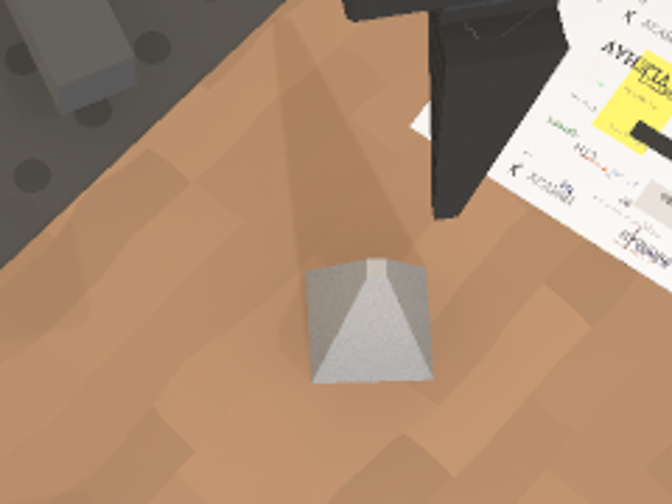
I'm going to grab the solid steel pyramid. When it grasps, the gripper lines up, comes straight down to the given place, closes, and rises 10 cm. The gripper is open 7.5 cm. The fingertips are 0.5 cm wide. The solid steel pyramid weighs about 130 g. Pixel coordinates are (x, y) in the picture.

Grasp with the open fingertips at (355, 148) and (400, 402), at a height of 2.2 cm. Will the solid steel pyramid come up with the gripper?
Yes.
